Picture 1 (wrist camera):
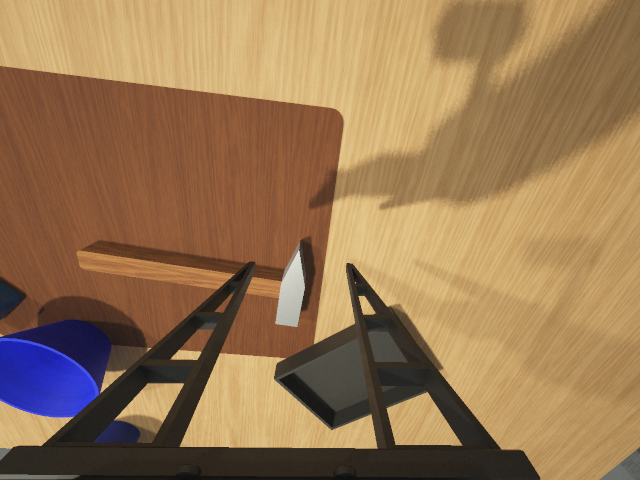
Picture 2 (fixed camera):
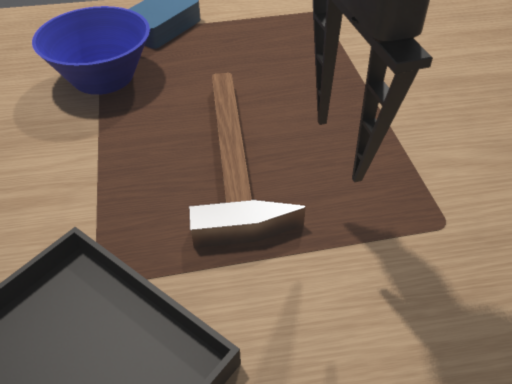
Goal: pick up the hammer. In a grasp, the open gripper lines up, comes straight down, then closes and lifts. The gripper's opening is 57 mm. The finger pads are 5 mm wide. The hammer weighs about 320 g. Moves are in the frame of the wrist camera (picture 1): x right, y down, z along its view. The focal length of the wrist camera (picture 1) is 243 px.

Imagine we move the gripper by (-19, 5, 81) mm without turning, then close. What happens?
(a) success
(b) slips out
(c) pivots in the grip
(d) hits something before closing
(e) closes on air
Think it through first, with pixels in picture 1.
Open fingertips: (258, 261) and (317, 262)
Their height above the table: 9 mm
Way in: clear.
The fingers overlap it by 14 mm from their tips.
Width at the pads: 13 mm
Once gripped, the pads press on it about 15° from head-on.
Weight: about 320 g
Center of mass: (279, 288), 34 mm horizontally from the middle of where it's gripped
The pads can hold that.
Answer: a
